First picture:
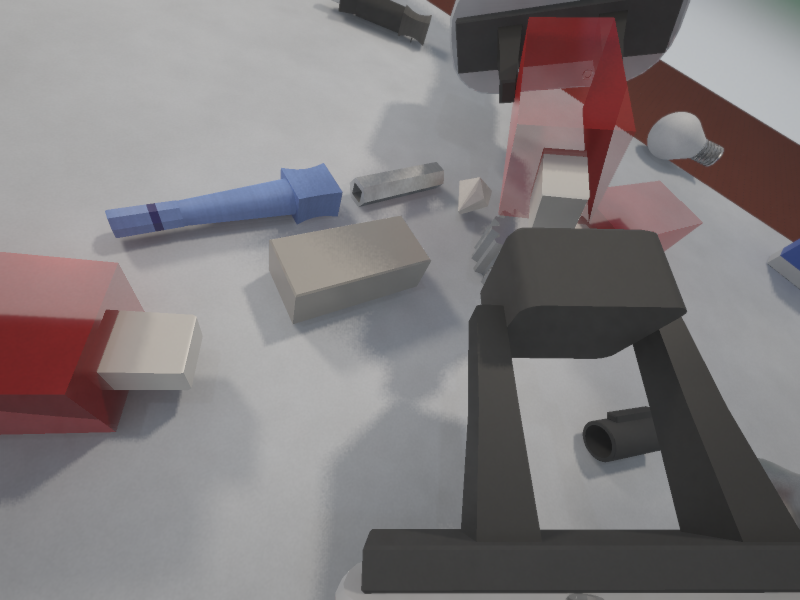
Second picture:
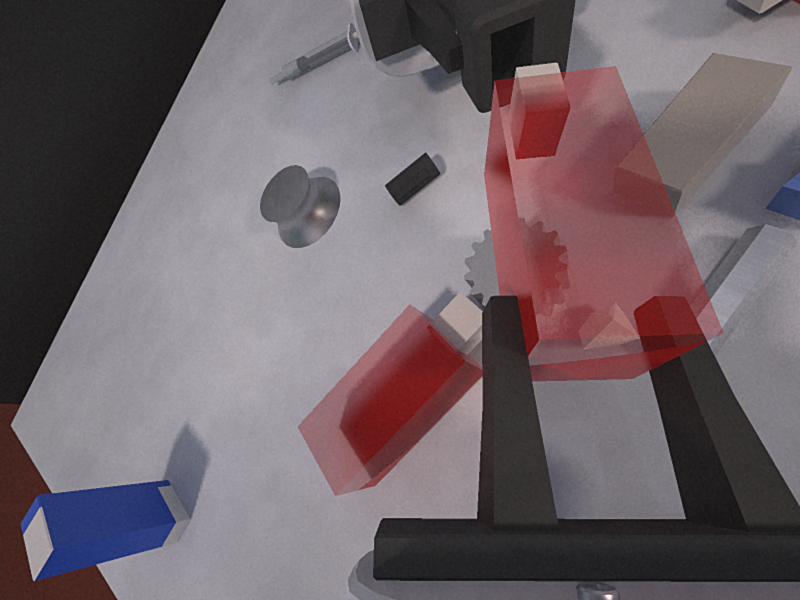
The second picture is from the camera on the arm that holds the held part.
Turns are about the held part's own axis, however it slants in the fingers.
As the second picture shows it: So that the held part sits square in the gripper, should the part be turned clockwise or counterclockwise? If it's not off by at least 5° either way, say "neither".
clockwise
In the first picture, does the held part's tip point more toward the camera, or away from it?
toward
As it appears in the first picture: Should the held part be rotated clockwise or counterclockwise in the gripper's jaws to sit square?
counterclockwise
